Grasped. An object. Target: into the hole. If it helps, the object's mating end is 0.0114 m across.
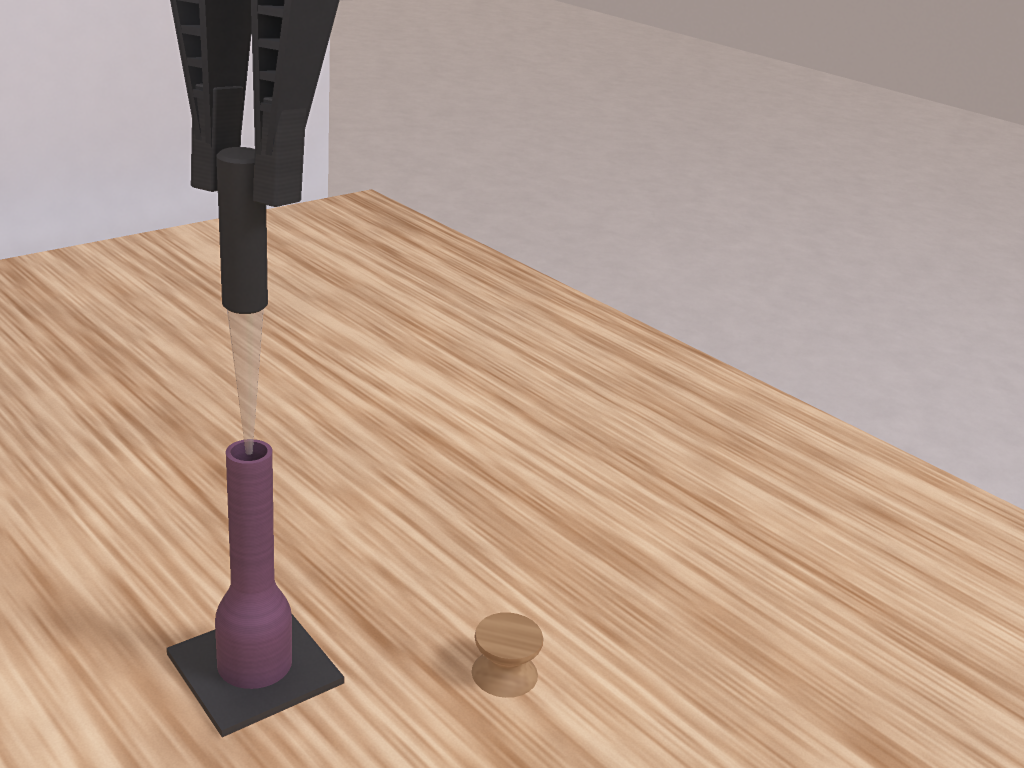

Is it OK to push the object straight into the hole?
No. Shift the object 3 mm away from the viewer. Then guide it straight in.
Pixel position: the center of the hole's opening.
(249, 451)
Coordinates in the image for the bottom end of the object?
(249, 452)
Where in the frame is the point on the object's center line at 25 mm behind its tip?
(247, 387)
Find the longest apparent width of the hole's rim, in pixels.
37
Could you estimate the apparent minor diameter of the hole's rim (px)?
19
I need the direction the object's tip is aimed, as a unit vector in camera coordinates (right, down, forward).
[-0.09, 0.88, 0.47]
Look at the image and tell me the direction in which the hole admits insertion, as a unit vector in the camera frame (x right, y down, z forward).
[-0.09, 0.88, 0.47]
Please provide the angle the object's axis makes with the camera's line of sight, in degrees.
57
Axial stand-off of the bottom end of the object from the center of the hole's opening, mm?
1 mm
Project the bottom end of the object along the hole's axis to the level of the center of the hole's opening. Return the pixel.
(249, 455)
